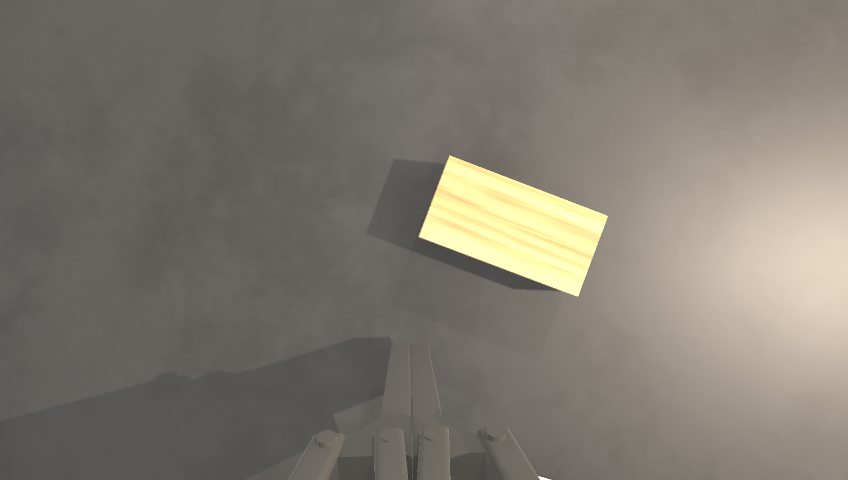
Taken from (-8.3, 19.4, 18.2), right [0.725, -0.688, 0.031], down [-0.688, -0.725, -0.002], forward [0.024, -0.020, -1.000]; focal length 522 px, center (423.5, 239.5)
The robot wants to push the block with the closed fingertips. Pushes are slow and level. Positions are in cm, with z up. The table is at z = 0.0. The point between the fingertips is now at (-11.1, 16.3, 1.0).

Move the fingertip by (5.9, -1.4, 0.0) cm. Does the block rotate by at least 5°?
Yes.
